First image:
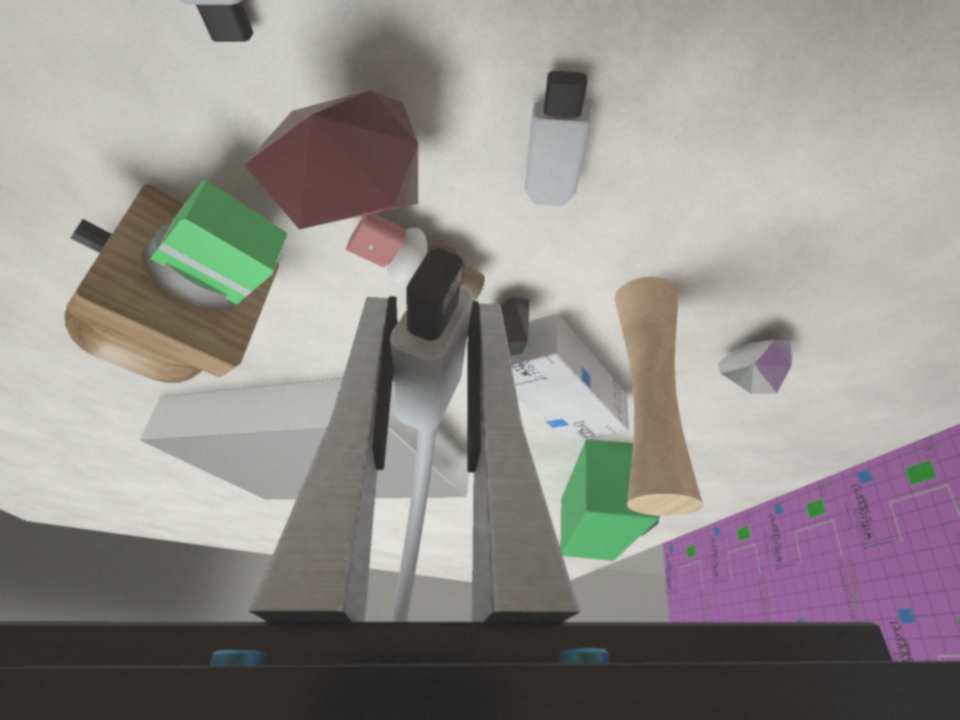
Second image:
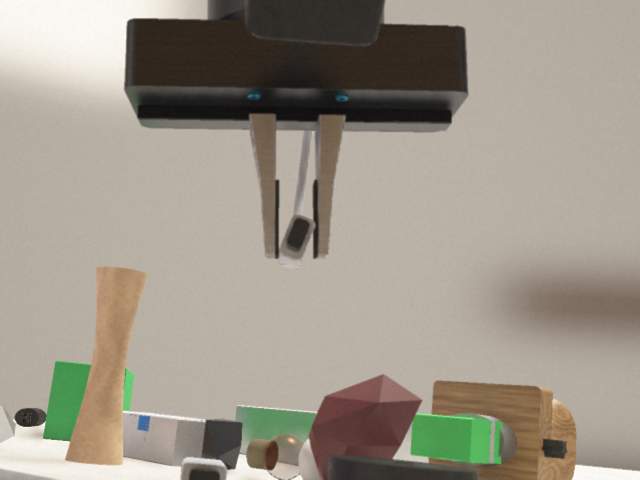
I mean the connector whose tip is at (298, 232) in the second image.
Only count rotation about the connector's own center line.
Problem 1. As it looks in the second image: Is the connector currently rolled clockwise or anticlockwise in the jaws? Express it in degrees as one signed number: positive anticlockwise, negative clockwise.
-21.3
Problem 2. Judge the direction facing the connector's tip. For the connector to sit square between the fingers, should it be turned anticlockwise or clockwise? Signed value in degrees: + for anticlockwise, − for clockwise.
21.3
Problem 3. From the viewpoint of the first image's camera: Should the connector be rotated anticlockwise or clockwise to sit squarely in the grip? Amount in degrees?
anticlockwise, 21.3 deg
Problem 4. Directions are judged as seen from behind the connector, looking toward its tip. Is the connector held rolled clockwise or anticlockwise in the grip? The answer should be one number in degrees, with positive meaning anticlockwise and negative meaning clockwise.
21.3
